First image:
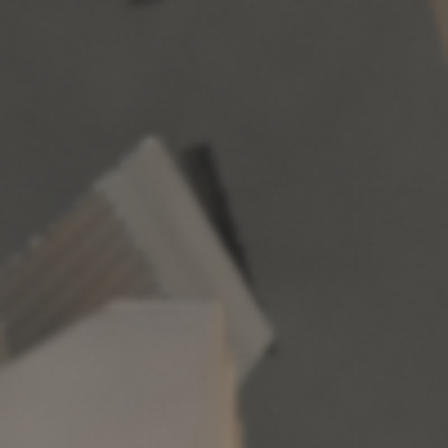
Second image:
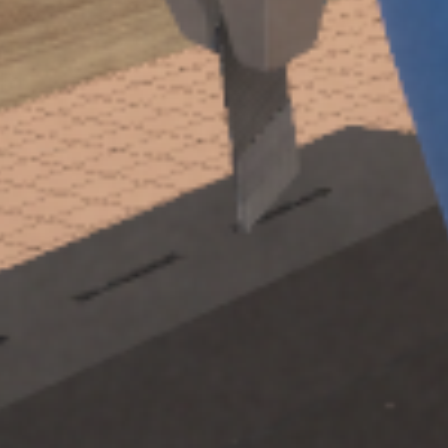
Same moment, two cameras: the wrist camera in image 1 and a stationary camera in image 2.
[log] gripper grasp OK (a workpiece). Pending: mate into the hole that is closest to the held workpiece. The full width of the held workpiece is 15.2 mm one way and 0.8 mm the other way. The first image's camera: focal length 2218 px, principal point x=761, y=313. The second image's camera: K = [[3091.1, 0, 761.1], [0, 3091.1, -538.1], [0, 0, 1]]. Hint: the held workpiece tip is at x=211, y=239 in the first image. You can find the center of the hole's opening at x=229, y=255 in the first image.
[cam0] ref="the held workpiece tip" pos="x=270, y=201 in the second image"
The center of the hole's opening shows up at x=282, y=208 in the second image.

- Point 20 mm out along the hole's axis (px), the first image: x=189, y=417
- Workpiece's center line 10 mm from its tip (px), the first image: x=161, y=294
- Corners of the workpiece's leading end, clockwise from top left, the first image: x=146, y=140, x=156, y=135, x=275, y=336, x=264, y=340
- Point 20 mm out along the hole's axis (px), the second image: x=267, y=51
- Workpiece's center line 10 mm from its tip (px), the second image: x=261, y=128
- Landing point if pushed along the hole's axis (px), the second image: x=272, y=214
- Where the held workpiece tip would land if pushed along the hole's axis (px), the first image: x=214, y=227
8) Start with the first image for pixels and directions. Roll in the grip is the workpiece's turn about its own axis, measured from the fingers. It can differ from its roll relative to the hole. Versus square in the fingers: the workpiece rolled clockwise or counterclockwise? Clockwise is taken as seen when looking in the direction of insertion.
Counterclockwise
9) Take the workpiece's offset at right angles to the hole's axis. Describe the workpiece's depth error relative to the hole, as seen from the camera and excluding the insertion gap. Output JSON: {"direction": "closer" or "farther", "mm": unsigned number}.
{"direction": "closer", "mm": 1.8}
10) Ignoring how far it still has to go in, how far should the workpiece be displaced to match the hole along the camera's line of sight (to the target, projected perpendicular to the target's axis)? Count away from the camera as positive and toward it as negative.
+1.8 mm
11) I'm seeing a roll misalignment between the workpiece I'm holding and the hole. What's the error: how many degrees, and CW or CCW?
16.1° CCW
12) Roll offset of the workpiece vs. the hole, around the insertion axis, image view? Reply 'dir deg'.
ccw 16.1
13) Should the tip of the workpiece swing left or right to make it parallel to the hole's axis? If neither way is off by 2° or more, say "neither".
Left
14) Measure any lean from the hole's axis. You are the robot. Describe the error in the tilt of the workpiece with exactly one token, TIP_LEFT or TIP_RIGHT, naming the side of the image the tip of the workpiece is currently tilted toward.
TIP_RIGHT
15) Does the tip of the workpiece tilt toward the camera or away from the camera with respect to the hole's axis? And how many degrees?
Away, 5.0°
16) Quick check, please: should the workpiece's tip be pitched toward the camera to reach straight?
Yes
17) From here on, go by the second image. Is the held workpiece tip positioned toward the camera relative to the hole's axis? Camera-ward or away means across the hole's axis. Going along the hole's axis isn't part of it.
Yes
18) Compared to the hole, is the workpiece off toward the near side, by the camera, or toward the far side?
Toward the near side, 1.8 mm.
